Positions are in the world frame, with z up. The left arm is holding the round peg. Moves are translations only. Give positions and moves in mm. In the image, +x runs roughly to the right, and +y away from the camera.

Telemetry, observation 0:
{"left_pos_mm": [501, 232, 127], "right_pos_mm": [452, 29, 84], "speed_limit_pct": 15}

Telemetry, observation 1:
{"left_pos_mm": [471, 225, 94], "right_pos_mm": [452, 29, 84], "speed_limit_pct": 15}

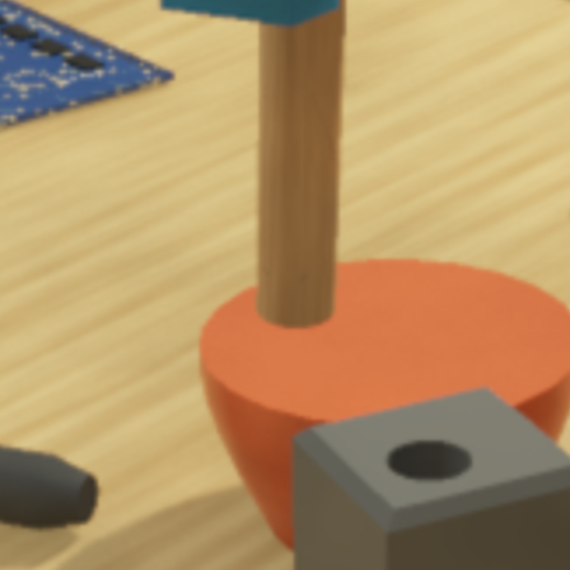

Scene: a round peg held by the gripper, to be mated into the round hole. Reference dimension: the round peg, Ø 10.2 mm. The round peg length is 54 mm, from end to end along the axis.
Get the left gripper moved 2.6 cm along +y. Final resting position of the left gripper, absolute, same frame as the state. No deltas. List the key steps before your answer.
Now at [471, 225, 94]
Move by [0, 26, 0]
x: 471 + 0 = 471
y: 225 + 26 = 251
z: 94 + 0 = 94
=> [471, 251, 94]
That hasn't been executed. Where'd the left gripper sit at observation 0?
[501, 232, 127]
